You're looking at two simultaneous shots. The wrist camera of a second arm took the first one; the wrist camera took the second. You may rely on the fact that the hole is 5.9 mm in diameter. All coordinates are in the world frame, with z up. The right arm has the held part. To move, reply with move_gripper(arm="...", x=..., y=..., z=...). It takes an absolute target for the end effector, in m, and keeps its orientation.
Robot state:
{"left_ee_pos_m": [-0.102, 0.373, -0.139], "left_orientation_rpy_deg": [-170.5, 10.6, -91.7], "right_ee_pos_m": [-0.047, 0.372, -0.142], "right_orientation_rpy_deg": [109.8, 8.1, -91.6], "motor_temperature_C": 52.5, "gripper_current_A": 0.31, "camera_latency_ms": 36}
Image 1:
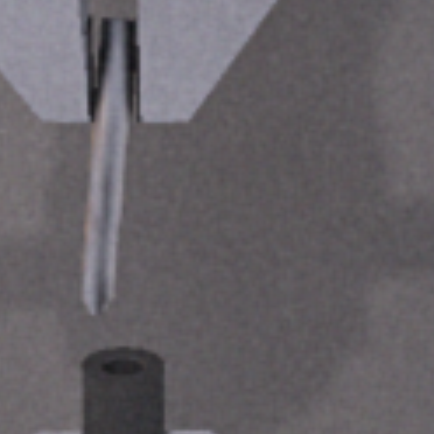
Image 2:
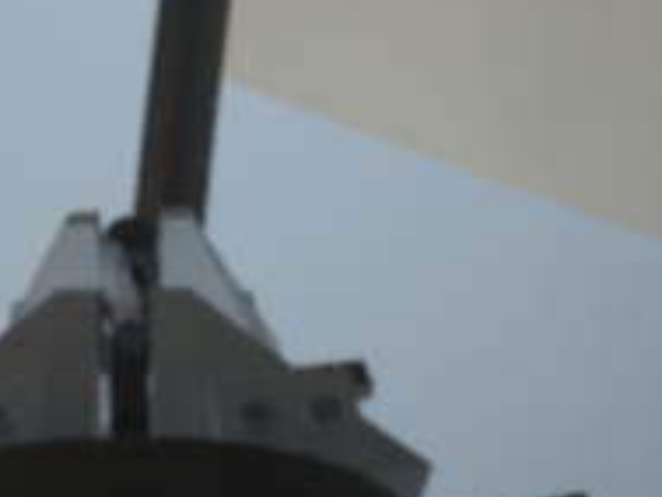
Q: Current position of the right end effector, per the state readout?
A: [-0.047, 0.372, -0.142]

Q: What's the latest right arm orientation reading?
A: [109.8, 8.1, -91.6]
